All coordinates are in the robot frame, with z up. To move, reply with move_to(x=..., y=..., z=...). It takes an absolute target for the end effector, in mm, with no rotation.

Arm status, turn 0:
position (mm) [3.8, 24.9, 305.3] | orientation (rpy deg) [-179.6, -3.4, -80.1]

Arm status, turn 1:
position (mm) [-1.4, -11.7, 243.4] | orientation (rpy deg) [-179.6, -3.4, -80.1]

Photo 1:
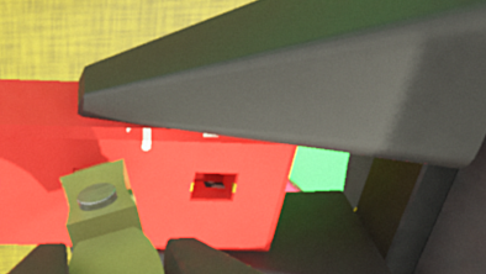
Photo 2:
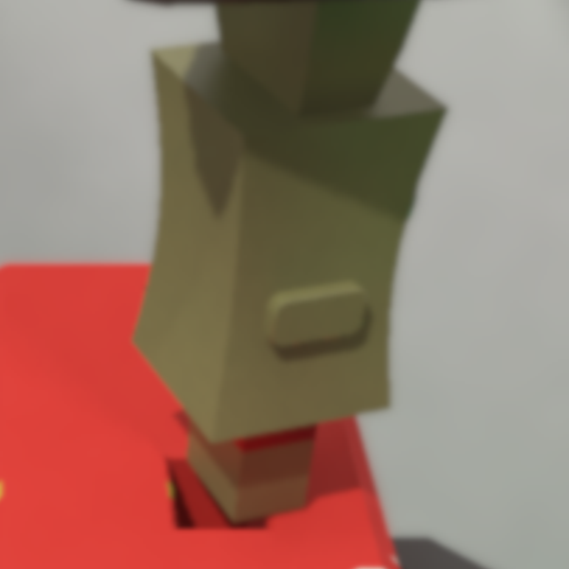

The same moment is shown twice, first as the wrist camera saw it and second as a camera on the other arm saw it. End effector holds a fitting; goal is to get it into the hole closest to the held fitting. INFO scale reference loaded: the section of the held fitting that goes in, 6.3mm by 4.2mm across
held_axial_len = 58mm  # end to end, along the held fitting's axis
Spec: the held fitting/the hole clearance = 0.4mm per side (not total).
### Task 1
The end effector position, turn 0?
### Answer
[3.8, 24.9, 305.3]
